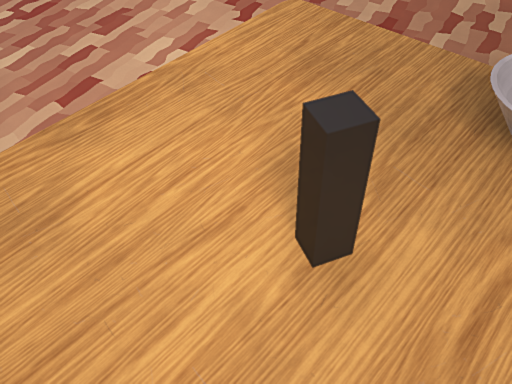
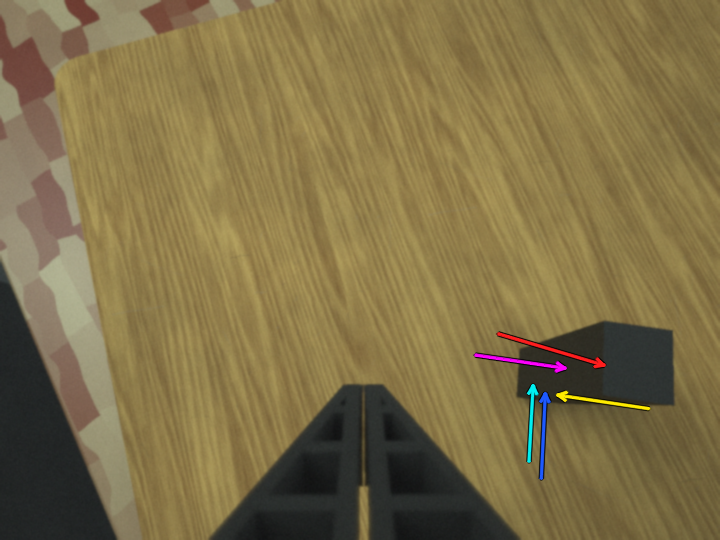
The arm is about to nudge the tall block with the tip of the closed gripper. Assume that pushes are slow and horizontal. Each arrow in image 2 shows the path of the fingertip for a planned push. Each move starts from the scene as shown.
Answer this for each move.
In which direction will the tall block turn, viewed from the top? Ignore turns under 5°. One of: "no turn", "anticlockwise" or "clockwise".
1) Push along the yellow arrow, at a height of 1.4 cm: clockwise
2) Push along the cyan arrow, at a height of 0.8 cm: clockwise
